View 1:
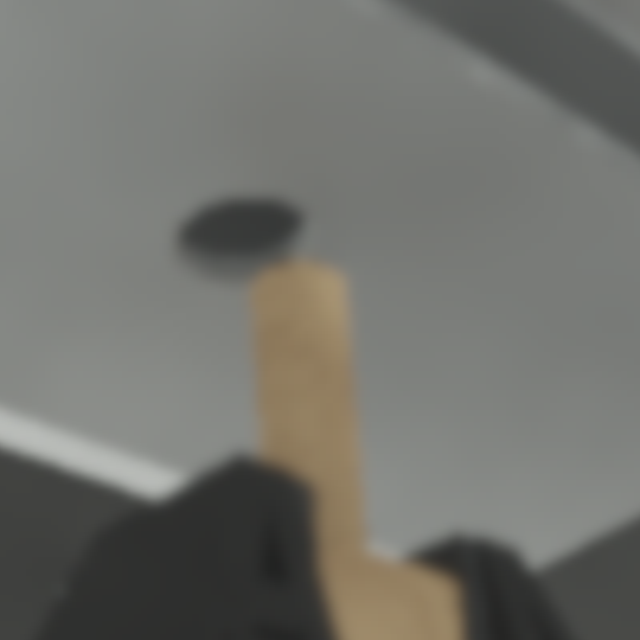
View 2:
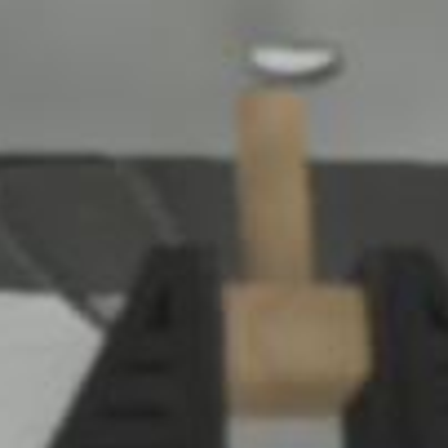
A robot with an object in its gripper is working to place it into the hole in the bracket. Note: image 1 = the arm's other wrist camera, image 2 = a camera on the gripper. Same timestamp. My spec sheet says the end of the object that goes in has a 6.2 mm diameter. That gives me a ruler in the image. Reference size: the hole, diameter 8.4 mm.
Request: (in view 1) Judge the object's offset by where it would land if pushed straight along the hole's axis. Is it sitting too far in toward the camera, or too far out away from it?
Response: Too far out away from it
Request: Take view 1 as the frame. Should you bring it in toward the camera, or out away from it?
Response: In toward the camera
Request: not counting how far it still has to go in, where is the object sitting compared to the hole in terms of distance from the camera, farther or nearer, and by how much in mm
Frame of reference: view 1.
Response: farther, 1.0 mm
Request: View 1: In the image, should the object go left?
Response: Yes
